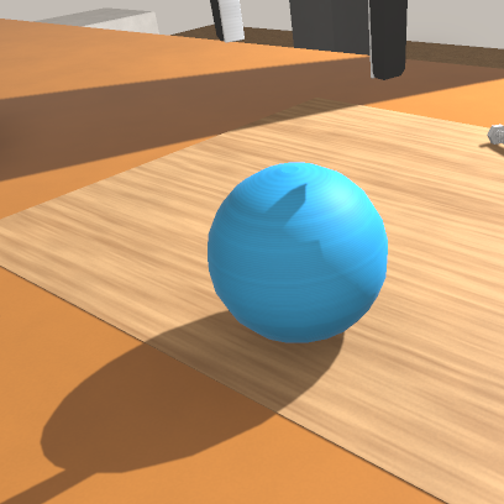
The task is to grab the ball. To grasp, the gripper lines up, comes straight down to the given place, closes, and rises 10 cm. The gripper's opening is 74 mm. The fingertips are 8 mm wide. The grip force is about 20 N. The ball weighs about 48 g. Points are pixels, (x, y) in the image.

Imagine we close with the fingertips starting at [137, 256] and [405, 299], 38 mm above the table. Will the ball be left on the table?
Yes.
